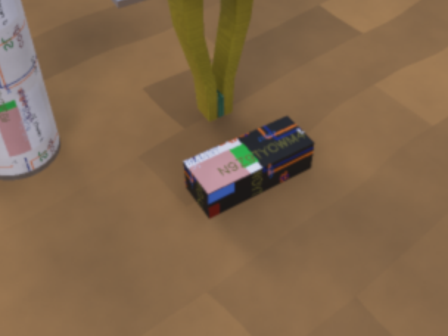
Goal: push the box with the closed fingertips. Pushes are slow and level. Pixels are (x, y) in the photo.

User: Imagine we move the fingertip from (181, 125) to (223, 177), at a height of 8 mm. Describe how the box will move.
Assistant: It slides, and turns counterclockwise by about 25° (seen from above).
